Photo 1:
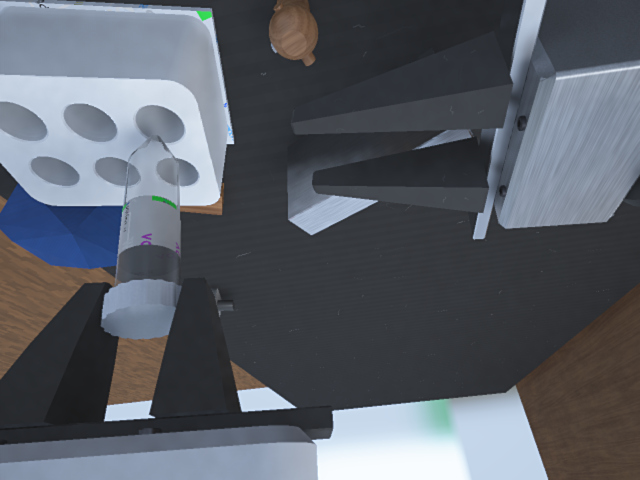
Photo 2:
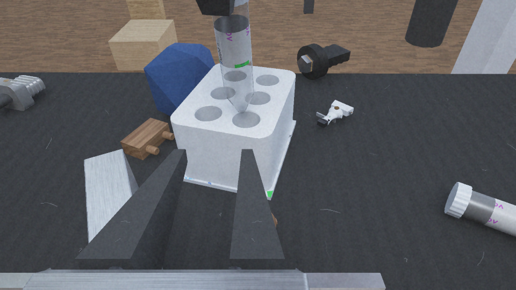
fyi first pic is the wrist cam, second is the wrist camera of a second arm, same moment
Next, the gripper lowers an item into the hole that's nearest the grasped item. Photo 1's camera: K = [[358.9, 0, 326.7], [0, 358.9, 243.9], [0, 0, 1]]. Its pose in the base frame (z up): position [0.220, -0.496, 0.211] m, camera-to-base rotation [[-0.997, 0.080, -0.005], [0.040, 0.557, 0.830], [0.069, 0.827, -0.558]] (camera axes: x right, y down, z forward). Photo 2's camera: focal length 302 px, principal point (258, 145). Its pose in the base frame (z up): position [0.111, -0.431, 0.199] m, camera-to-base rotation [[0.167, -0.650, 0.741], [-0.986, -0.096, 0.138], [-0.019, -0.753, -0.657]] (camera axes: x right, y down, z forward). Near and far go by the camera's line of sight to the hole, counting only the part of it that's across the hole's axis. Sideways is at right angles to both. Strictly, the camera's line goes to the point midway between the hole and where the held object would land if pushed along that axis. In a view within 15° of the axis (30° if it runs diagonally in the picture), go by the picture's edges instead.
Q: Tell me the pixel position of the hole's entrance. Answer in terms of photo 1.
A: (160, 126)
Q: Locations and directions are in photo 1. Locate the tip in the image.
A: (155, 139)
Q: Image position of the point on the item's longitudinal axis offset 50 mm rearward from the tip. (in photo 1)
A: (151, 218)
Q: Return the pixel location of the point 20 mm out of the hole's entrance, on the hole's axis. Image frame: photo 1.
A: (151, 154)
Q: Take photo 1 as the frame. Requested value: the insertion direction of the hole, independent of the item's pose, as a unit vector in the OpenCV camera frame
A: [-0.07, -0.83, 0.56]
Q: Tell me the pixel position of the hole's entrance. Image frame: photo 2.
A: (246, 118)
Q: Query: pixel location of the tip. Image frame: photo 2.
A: (241, 111)
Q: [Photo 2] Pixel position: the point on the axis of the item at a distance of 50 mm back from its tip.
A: (235, 54)
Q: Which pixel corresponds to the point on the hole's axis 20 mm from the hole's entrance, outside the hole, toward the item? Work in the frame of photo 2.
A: (245, 96)
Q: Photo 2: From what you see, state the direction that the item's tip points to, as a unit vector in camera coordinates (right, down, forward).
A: [0.04, 0.63, 0.77]
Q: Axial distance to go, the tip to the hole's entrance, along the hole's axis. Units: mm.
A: 4.5 mm
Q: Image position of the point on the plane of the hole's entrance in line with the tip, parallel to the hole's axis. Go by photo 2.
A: (242, 116)
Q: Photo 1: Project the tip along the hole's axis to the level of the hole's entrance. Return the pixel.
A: (157, 133)
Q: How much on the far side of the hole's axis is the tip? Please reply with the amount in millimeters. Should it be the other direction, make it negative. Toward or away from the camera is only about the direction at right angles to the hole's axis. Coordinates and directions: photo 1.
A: 4.9
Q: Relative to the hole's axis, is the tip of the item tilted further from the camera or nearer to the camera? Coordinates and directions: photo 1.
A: Further
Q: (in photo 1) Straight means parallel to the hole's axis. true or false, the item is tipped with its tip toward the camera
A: false
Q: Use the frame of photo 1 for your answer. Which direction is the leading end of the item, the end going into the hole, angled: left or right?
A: left
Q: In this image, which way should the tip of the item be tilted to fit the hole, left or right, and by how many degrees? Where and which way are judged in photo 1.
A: Right, 8 degrees
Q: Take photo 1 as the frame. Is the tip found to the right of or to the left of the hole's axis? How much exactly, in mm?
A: Left, 0.3 mm
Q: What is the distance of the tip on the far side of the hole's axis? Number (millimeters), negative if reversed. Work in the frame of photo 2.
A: 3.8
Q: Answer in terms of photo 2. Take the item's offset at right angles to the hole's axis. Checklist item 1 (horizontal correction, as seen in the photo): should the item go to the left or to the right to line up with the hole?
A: Right
